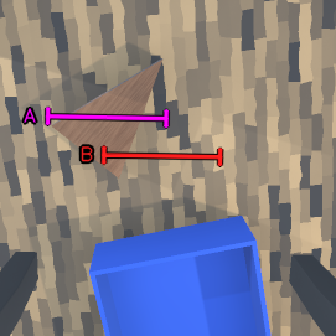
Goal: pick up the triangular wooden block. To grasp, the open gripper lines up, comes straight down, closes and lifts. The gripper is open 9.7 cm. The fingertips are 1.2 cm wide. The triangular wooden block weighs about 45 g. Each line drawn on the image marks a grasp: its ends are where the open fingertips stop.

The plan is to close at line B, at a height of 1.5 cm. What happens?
A finger hits the triangular wooden block on the way in.
